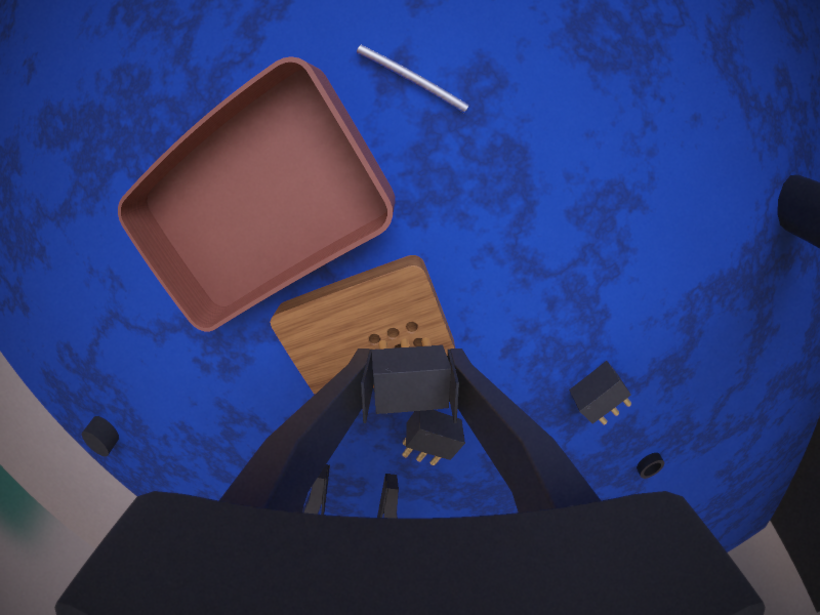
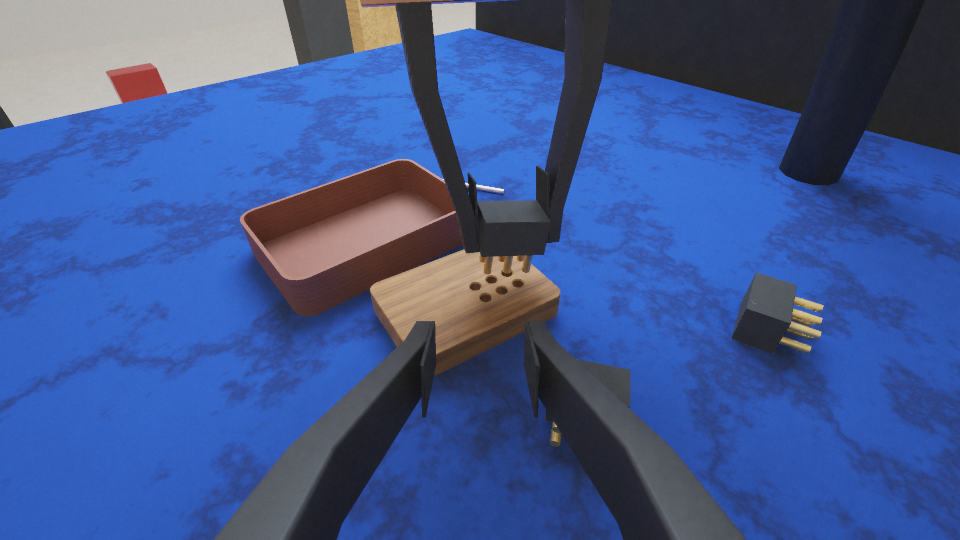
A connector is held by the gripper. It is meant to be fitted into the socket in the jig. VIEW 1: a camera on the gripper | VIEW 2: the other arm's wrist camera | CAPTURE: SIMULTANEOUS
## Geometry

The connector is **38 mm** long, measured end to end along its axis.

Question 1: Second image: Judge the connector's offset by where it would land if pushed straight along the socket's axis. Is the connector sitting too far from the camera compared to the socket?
Yes

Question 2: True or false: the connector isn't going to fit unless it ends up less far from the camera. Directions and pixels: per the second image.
True

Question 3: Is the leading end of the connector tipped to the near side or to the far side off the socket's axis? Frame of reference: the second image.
Near side

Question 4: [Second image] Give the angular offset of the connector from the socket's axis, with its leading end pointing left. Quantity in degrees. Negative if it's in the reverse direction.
6

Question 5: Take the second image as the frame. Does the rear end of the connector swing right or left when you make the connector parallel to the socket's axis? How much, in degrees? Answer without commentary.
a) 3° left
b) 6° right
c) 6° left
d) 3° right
c

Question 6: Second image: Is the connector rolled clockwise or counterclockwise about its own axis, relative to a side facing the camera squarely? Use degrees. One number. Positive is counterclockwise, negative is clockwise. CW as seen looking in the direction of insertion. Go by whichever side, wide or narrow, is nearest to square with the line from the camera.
19

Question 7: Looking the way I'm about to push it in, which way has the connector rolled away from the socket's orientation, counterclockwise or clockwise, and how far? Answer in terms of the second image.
Clockwise, 21°.

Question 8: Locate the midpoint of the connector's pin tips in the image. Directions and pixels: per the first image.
(404, 351)

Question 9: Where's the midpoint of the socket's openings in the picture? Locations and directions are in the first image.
(396, 341)

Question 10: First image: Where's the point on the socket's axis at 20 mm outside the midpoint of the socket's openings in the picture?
(395, 361)

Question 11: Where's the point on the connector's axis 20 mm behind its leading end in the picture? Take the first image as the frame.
(408, 371)

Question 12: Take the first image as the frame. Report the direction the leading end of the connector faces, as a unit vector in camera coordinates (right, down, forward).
[-0.12, -0.43, 0.90]

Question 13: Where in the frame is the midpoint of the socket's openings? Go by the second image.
(496, 284)

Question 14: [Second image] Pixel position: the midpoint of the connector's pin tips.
(504, 265)

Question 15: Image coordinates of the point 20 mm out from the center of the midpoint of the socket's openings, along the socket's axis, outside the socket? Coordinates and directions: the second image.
(497, 259)

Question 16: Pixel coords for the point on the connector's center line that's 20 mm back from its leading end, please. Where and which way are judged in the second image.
(508, 237)

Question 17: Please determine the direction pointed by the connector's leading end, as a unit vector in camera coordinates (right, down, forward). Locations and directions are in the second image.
[-0.10, 0.81, 0.58]

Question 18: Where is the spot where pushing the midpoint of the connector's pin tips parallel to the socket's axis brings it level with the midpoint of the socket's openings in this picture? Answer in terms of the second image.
(503, 281)

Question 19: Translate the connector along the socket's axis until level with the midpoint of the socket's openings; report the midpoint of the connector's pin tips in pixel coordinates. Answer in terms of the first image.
(404, 339)

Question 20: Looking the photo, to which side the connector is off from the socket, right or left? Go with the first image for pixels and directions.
Right

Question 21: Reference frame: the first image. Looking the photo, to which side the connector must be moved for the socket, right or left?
Left
